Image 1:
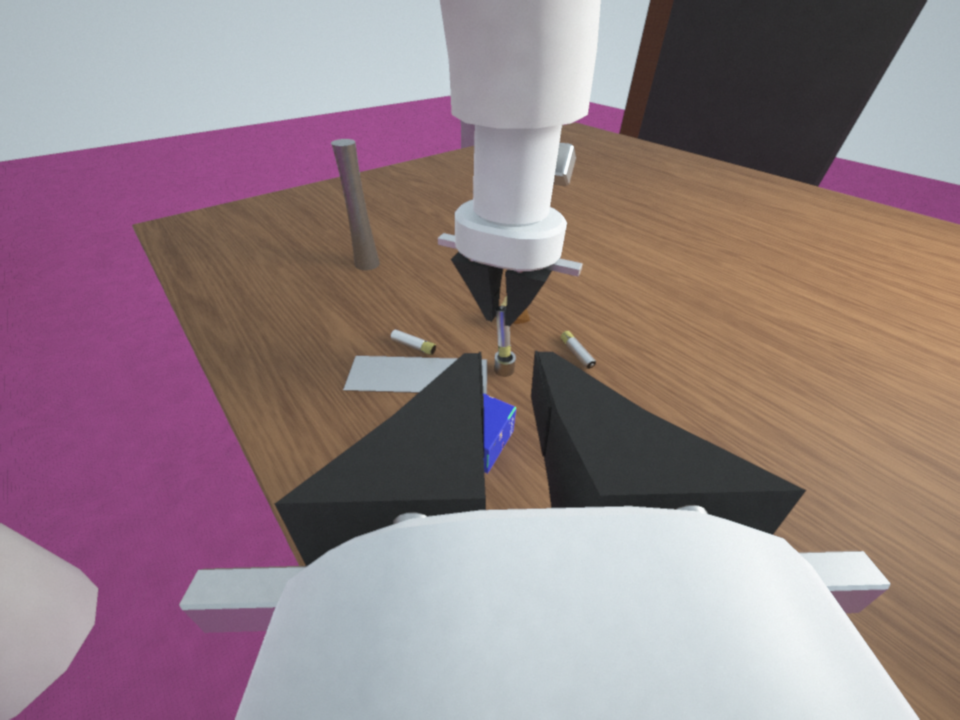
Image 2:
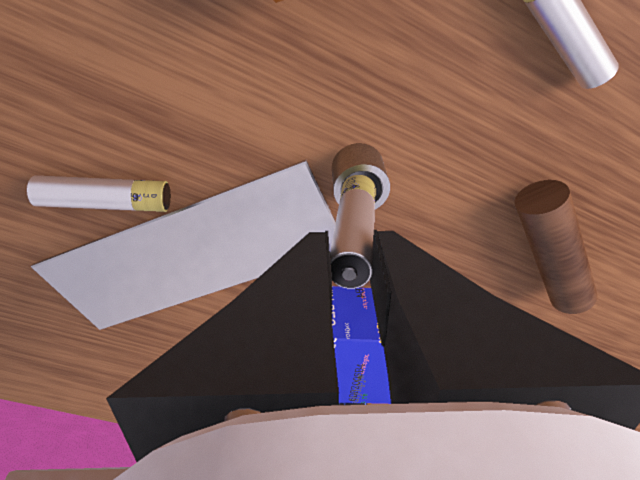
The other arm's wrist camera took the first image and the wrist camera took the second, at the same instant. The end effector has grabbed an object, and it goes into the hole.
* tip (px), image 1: (504, 353)
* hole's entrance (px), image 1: (505, 357)
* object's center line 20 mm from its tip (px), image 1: (503, 334)
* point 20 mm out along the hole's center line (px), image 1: (506, 339)
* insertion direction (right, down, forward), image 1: [-0.02, 0.73, 0.69]
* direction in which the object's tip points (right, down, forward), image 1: [0.08, 0.82, 0.57]
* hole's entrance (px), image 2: (361, 189)
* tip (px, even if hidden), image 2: (358, 189)
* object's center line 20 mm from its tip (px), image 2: (355, 220)
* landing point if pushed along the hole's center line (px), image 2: (358, 186)
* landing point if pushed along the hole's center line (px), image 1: (504, 355)

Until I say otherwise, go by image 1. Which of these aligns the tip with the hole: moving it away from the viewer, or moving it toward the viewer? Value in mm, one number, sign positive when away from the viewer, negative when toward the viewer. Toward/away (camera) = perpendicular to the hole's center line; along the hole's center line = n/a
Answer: -1.6

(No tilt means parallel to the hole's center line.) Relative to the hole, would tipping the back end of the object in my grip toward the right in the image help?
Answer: Yes

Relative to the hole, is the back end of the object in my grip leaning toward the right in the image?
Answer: No

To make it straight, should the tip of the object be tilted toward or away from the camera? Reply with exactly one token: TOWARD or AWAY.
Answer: AWAY

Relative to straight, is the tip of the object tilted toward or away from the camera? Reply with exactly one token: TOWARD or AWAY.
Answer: TOWARD

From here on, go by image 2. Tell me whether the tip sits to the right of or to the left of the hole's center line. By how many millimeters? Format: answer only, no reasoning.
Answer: 1.0 mm left
